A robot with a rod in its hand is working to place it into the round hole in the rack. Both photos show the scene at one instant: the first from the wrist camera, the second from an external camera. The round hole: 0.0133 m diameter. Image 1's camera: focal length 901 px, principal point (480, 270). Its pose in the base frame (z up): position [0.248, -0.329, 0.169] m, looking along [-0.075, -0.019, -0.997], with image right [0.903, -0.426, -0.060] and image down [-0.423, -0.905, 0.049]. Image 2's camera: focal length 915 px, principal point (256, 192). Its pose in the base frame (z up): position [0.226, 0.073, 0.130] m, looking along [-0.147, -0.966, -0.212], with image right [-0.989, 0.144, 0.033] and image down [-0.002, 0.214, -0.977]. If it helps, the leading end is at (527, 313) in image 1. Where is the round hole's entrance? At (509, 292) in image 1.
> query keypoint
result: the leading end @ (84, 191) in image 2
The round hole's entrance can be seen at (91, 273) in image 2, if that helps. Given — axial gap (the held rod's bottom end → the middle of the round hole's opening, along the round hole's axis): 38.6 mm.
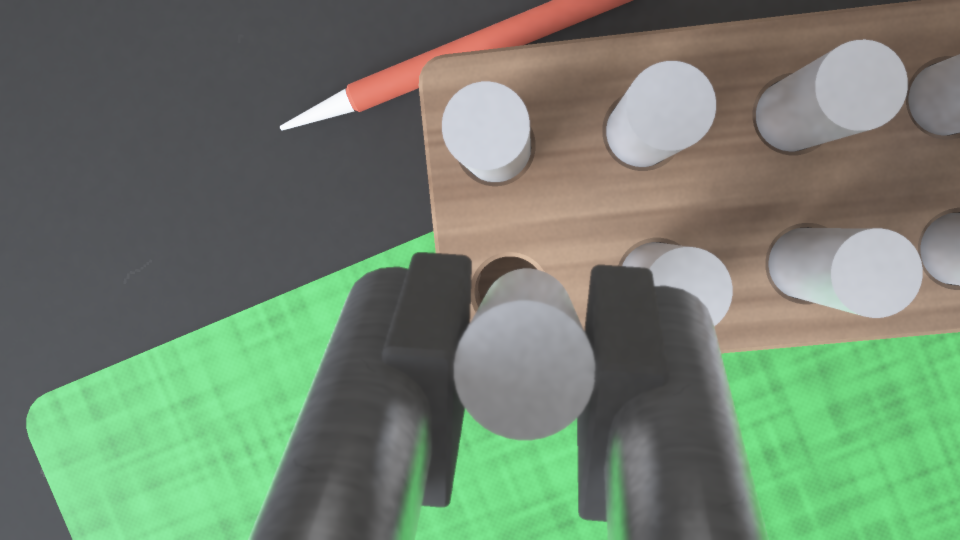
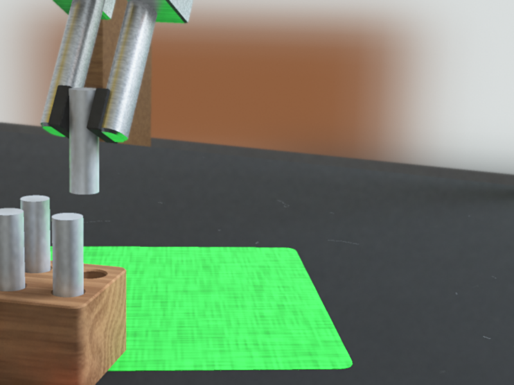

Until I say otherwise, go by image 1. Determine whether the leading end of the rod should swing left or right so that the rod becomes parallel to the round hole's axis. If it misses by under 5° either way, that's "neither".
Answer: neither
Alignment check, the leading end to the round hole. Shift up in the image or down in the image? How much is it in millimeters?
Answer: Up, 0.3 mm
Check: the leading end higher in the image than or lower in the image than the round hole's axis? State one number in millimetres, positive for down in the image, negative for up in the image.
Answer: +0.3
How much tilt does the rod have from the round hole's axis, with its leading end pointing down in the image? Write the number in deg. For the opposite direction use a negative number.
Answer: -0.9
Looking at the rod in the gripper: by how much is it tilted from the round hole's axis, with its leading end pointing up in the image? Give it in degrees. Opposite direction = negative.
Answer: +0.9
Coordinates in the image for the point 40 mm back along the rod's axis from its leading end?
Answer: (524, 359)
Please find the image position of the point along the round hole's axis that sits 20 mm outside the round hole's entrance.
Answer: (506, 300)
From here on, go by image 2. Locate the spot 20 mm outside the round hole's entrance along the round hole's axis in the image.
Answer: (91, 232)
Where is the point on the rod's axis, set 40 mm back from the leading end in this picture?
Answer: (84, 103)
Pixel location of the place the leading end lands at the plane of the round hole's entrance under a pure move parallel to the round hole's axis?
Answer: (84, 272)
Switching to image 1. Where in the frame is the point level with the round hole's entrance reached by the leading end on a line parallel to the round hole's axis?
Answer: (528, 293)
